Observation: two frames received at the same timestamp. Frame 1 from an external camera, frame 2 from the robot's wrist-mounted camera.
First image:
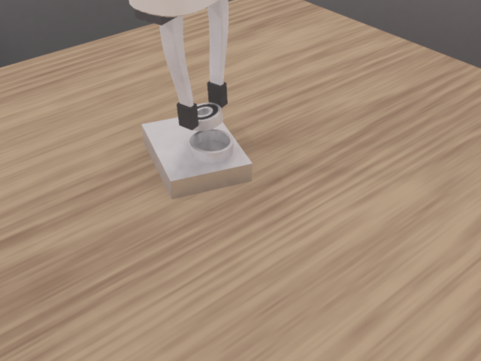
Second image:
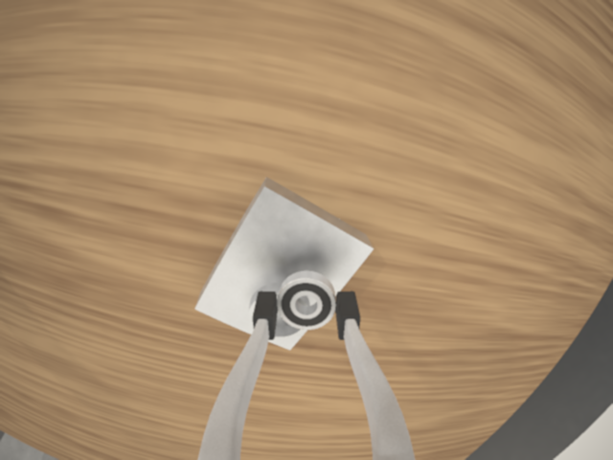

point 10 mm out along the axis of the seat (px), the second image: x=279, y=329
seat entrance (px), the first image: x=211, y=140
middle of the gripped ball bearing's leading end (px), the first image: x=205, y=121
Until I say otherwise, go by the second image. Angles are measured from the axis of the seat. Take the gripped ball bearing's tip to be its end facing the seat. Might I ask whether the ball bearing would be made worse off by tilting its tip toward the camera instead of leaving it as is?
No
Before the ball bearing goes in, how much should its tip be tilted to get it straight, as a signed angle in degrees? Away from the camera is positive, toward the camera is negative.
-9.4°
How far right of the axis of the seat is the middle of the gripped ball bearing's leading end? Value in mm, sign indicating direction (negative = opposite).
15.3
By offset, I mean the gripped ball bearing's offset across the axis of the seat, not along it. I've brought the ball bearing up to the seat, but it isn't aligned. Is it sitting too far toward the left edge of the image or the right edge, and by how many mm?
The right edge, 15.3 mm
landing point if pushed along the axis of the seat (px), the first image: x=205, y=125
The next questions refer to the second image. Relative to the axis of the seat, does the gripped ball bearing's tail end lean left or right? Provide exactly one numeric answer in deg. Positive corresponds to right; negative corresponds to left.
-6.4
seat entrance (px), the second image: x=279, y=317
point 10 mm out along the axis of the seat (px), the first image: x=211, y=130
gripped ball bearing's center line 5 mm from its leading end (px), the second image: x=306, y=301
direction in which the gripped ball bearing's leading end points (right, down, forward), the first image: [0.18, 0.79, 0.59]
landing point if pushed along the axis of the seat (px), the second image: x=306, y=291
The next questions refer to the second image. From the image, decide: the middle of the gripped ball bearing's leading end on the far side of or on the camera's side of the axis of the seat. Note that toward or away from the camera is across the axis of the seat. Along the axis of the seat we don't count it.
camera's side
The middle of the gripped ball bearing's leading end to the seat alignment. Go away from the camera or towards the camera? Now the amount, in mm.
away, 17.4 mm
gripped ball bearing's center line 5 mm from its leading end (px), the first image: x=204, y=116
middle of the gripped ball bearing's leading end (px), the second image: x=307, y=296
